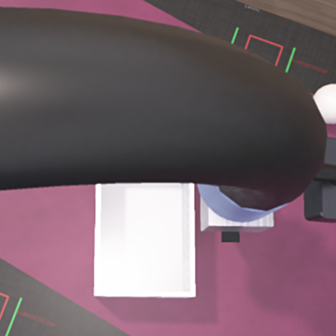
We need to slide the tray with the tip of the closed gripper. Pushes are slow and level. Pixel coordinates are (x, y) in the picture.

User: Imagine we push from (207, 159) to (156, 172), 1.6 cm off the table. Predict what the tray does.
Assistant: It slides, and turns counterclockwise by about 20° (seen from above).
